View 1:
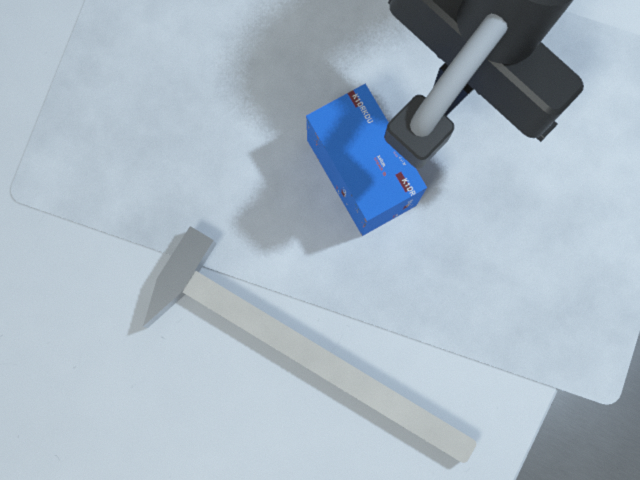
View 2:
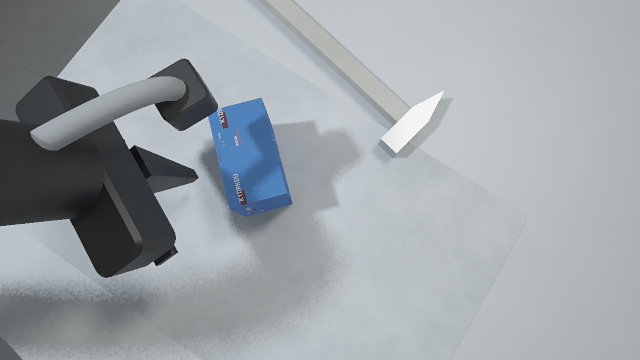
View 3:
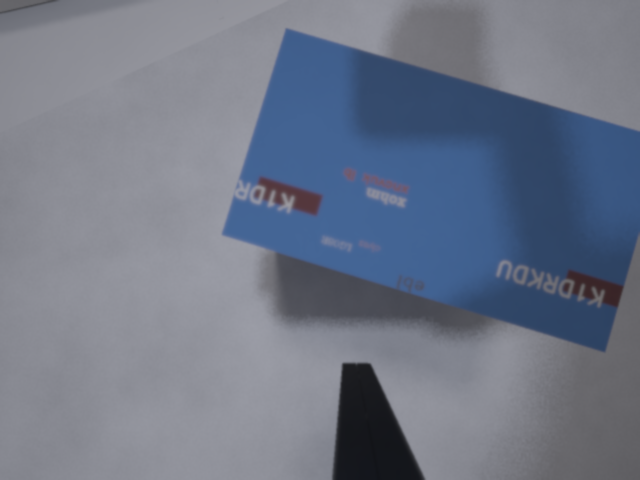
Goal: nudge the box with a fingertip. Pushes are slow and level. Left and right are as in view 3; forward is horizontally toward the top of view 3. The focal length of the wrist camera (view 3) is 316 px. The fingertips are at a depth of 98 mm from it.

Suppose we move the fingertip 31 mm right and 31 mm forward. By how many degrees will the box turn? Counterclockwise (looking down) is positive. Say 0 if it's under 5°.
16

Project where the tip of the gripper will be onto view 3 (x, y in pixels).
[456, 268]

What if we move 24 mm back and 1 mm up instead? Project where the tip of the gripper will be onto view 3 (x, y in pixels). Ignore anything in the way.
[356, 452]

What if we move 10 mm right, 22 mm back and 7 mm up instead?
[392, 457]

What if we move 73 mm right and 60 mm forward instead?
[589, 175]

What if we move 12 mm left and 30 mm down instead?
[319, 341]

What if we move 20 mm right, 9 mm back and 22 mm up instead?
[448, 447]
